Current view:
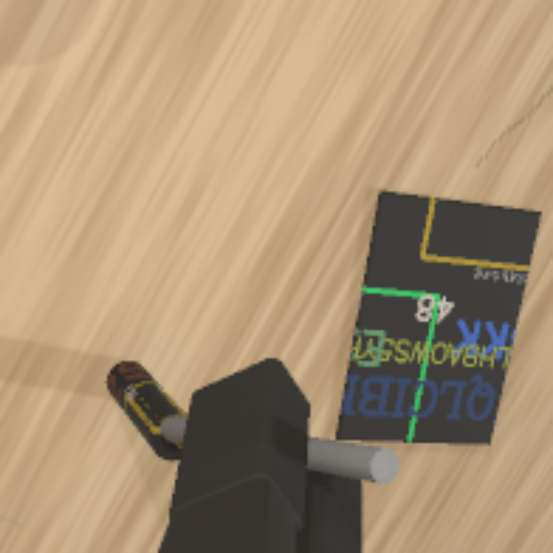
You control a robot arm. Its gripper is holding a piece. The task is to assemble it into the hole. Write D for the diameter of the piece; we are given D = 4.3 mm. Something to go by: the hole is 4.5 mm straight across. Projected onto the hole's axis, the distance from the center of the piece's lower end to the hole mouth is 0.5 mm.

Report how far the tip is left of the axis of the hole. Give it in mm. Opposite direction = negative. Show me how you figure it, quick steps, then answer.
Tip at (167, 427), hole at (174, 438)
Gap along the axis ≈ 0.5 mm
Pushed straight in, it lands at (166, 426)
Its miss has a component of 7.7 px left
Scale that way ≈ 6.14 px/mm
Offset = 7.7 / 6.14 = 1.3 mm
Answer: +1.3

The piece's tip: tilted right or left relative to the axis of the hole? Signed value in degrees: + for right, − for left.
-12

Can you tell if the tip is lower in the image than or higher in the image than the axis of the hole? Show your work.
Tip at (167, 427), hole at (174, 438)
Gap along the axis ≈ 0.5 mm
Pushed straight in, it lands at (166, 426)
Its miss has a component of 12.7 px up in the image
Scale that way ≈ 5.84 px/mm
Offset = 12.7 / 5.84 = 2.2 mm
Answer: Higher

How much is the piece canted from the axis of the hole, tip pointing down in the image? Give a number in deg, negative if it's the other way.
+13
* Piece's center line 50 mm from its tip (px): (343, 459)
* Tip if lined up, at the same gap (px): (175, 439)
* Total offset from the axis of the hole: 2.5 mm
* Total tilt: 17°
